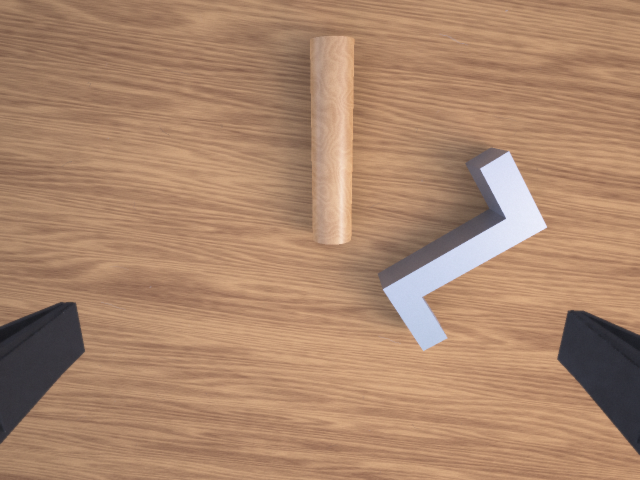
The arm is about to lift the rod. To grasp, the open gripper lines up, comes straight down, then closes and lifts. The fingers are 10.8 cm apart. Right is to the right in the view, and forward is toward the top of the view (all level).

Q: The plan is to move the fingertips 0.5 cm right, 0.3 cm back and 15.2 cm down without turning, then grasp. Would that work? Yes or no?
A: No

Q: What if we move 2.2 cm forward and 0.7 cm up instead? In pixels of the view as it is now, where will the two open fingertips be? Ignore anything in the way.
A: [38, 244] and [604, 253]

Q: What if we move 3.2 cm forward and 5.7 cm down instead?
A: [160, 156] and [484, 161]

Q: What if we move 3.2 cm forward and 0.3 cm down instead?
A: [62, 185] and [581, 192]

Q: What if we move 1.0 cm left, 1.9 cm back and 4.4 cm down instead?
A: [136, 311] and [450, 316]

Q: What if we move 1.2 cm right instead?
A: [135, 328] and [617, 336]
